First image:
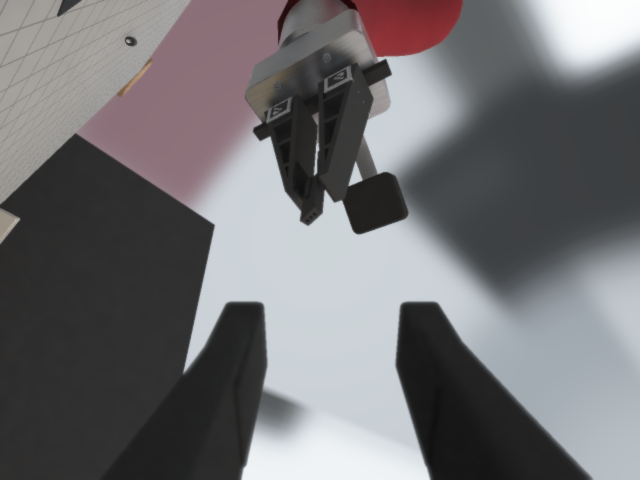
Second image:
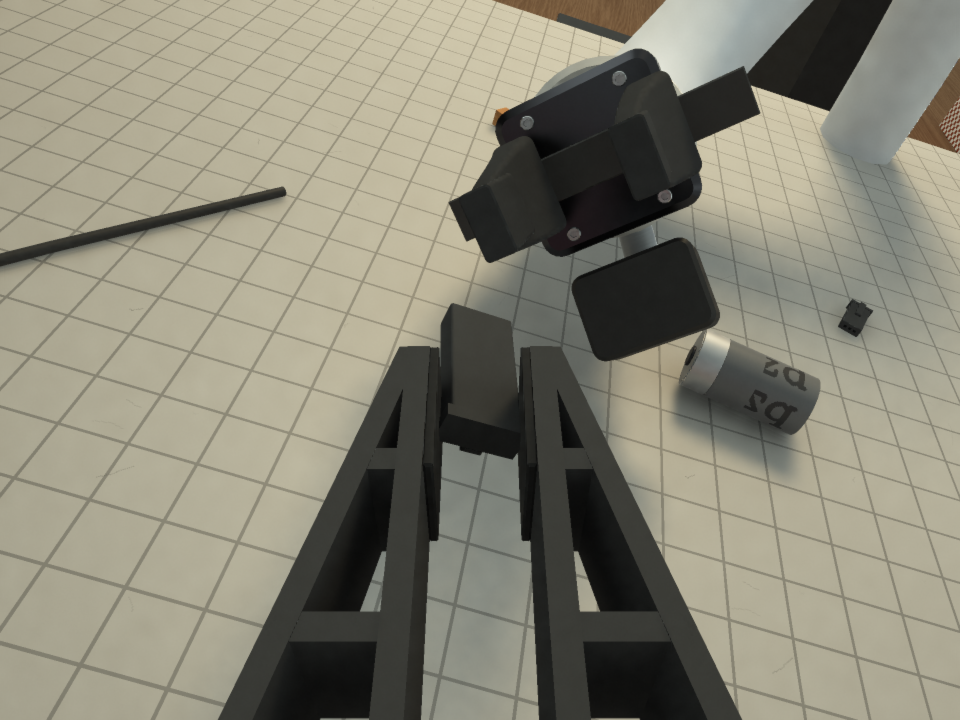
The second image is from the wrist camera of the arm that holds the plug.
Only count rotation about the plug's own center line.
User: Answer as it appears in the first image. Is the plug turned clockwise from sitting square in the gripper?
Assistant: No
